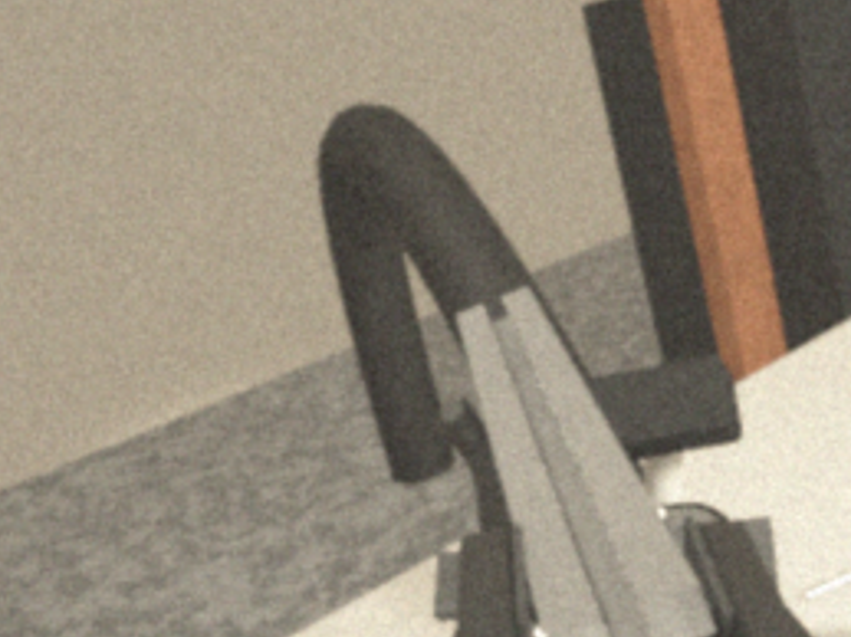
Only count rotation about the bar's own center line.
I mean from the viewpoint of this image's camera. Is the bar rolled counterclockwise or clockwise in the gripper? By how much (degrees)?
19° counterclockwise
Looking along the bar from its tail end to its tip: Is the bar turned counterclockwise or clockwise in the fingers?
Counterclockwise
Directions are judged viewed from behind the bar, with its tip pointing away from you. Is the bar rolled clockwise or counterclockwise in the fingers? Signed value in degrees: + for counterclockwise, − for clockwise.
19
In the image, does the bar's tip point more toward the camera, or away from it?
Away
